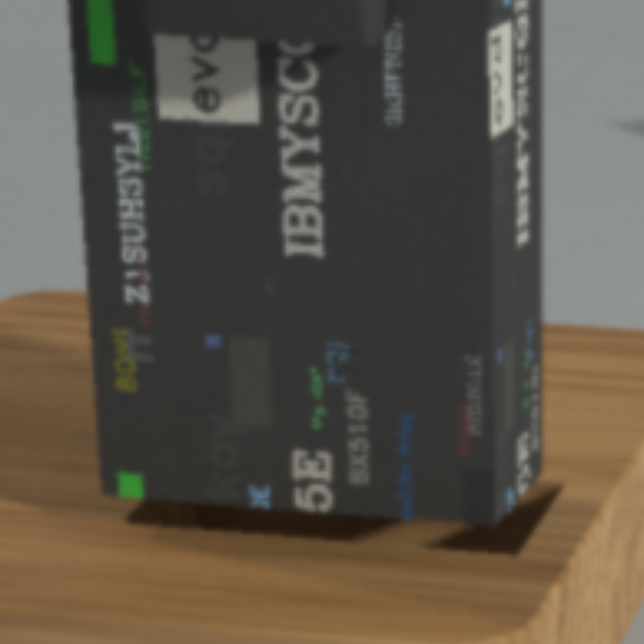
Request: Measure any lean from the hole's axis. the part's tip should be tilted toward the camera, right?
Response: no
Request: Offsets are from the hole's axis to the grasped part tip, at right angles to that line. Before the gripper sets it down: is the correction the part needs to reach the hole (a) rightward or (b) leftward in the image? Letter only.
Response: a
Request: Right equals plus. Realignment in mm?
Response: 1.9 mm
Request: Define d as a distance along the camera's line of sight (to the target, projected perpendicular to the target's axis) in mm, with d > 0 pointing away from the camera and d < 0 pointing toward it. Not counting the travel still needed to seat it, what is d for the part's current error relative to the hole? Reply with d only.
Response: -1.8
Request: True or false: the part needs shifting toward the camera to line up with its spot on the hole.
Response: False
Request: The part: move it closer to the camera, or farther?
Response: Farther
